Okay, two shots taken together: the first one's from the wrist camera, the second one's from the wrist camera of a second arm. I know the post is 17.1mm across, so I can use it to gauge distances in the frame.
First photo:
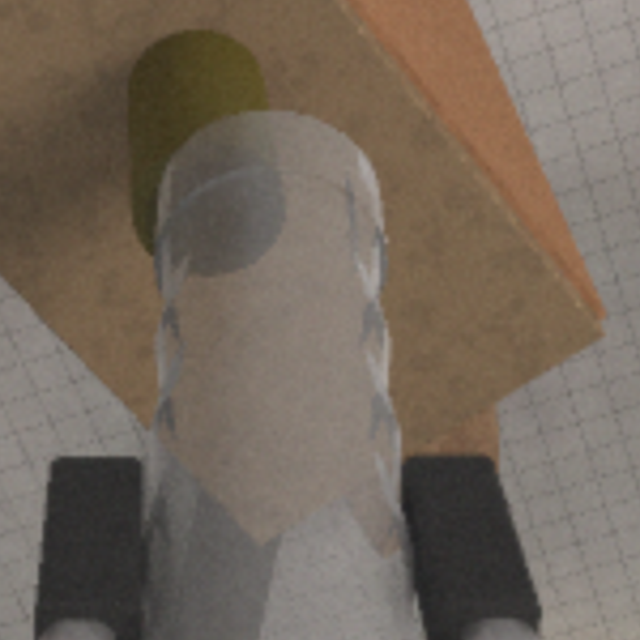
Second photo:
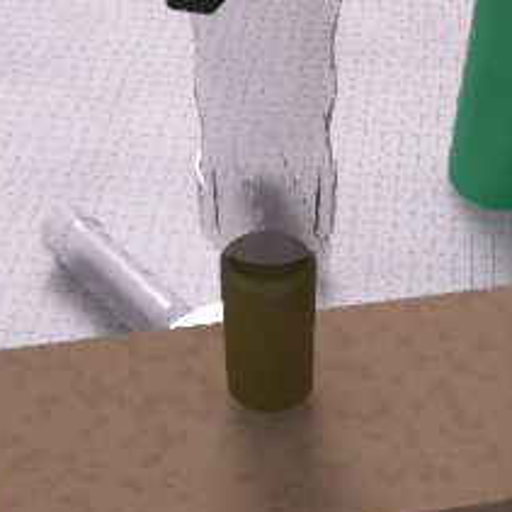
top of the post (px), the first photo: (209, 217)
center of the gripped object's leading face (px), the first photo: (269, 204)
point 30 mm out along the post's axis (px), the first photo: (227, 386)
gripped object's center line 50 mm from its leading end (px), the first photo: (276, 540)
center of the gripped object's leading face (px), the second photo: (267, 217)
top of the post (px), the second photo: (267, 255)
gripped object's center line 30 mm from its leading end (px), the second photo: (264, 55)
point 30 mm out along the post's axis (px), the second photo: (264, 87)
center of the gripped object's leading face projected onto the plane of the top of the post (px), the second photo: (267, 230)
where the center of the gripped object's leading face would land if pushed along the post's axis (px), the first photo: (267, 192)

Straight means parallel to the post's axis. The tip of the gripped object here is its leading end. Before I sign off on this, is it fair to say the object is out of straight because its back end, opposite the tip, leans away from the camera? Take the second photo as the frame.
No

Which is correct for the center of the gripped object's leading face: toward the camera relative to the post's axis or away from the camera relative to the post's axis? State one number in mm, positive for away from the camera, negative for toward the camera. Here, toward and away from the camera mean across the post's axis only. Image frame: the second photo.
+6.9

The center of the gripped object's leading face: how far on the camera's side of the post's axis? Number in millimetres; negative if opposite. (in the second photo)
-6.9

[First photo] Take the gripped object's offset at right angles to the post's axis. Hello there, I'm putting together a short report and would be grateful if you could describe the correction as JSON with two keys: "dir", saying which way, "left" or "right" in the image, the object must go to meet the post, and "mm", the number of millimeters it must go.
{"dir": "left", "mm": 6.6}

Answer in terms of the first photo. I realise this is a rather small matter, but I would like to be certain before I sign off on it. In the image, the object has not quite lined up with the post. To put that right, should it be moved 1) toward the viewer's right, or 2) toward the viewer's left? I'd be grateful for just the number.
2

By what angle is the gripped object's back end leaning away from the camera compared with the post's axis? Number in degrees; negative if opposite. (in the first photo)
+1.7
